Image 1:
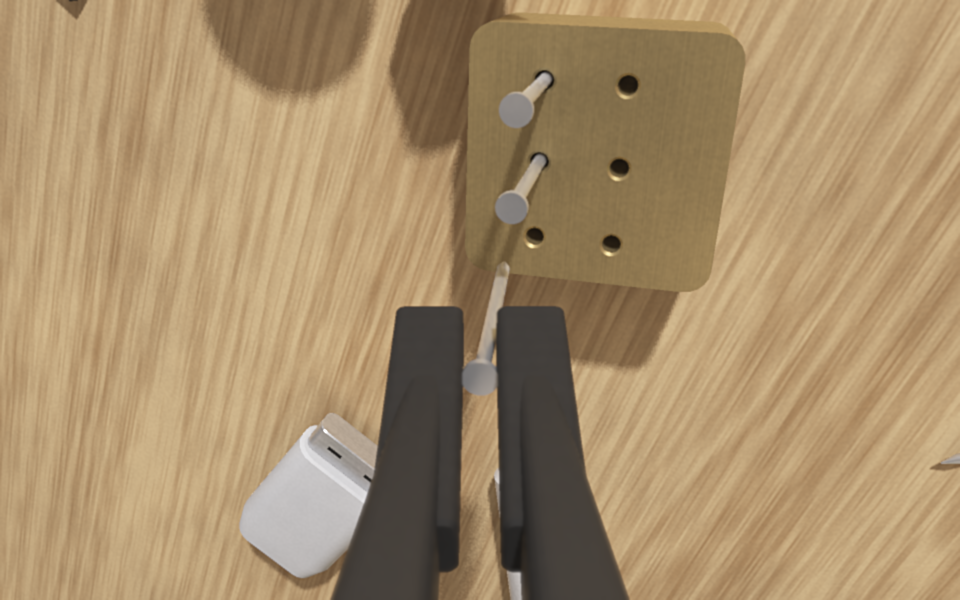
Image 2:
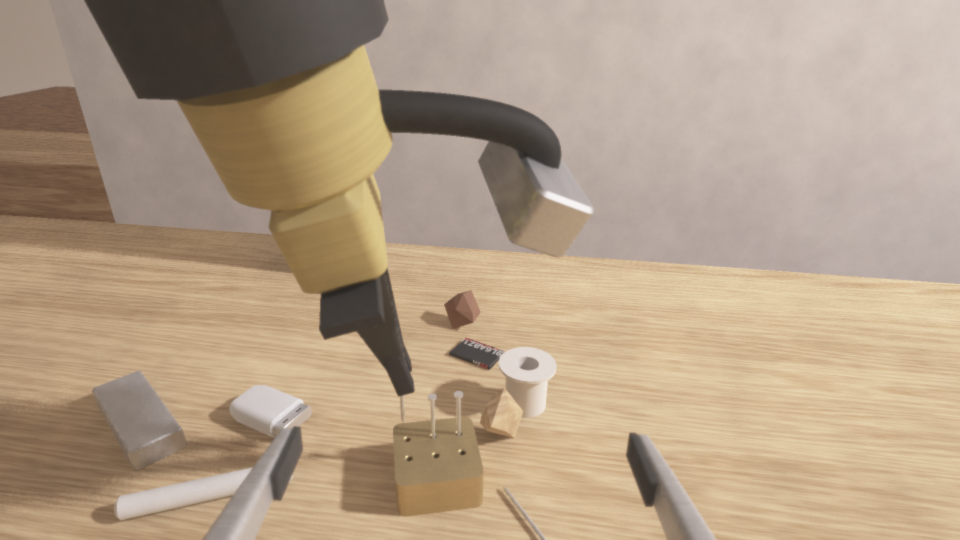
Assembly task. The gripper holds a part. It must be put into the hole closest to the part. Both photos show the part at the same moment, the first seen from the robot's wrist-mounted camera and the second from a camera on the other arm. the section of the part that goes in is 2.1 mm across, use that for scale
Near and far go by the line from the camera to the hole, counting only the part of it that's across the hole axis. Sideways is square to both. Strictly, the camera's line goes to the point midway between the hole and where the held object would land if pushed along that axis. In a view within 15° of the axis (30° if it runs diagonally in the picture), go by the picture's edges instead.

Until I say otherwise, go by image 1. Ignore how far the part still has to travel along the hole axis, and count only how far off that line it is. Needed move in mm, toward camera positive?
3 mm

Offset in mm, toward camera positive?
-3 mm

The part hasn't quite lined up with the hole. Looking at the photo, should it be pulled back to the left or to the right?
It should be pulled back to the right.

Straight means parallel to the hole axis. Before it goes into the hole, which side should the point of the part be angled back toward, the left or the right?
It should be angled back toward the right.

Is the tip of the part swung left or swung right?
It's swung left.

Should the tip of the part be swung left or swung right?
It should be swung right.

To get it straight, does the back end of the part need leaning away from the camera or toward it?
Away from the camera

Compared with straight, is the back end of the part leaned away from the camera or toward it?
Toward the camera
